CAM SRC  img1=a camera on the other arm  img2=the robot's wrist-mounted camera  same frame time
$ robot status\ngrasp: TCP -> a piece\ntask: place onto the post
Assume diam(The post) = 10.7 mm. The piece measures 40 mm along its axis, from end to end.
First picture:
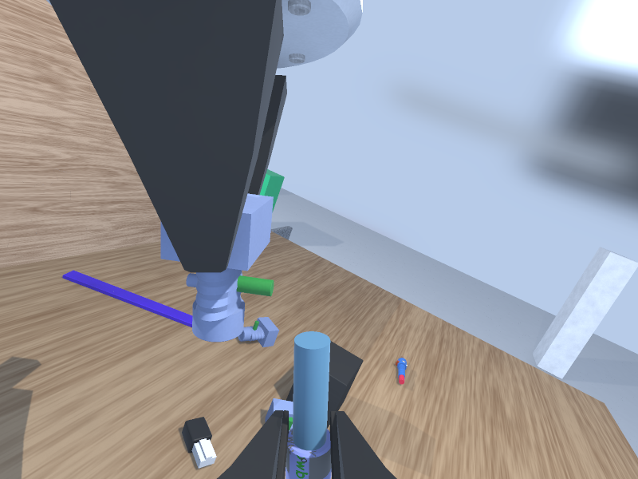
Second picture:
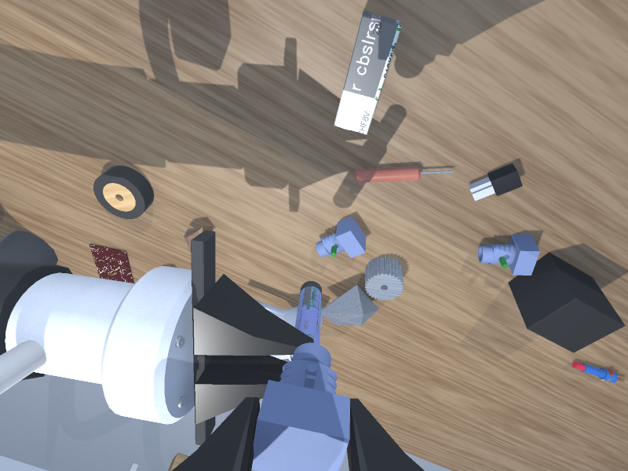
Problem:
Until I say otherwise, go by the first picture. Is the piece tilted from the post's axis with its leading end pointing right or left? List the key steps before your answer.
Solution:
Leading end at (218, 328)
10 mm back along its center line: (219, 298)
If it were straight, that would be at (217, 297)
The difference has a component of 2.6 px right
At about 3.51 px/mm, that's 2.6 / 3.51 = 0.7 mm
Its tail end leans asin(0.7 / 10) = 4° that way, so its leading end points left
Final answer: left
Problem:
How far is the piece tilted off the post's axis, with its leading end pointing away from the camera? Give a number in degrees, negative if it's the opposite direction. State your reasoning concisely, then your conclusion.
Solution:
If it were straight, the piece would be seen about 64° from end-on
It's seen about 59° from end-on
Its tail end leans 64 - 59 = 5° closer to the camera, so its leading end points farther from the camera
Final answer: +5
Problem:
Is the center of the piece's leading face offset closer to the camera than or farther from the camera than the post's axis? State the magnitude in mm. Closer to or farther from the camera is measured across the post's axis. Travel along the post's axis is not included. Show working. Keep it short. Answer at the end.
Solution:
The first picture: leading end at (218, 328), post at (312, 339)
The second picture: leading end at (312, 357), post at (299, 410)
Let g be the gap along the axis, d the offset away from the first picture's camera, and s the offset to the right in the first picture
s ≈ -27.7 mm
In the first picture it looks 2.5 mm out along the axis: 0.88 g + 0.47 d + 0.07 s = 2.5
In the second picture it looks 2.9 mm across the axis (right is positive): 0.99 d + 0.13 s = 2.9
Solving: g = 1.5 mm, d = 6.6 mm
Final answer: 6.6 mm farther
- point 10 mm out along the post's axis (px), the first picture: (313, 308)
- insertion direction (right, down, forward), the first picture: [-0.03, 0.98, 0.22]
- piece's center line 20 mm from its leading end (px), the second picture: (305, 399)
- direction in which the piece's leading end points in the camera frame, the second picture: [0.11, -0.40, 0.91]
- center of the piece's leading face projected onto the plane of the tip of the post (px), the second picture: (312, 355)
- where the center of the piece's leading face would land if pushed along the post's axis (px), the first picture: (218, 333)
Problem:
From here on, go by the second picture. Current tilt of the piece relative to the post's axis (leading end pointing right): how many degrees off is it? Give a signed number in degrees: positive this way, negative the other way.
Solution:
+4
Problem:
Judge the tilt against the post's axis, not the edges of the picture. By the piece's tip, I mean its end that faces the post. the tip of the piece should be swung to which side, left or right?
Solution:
left
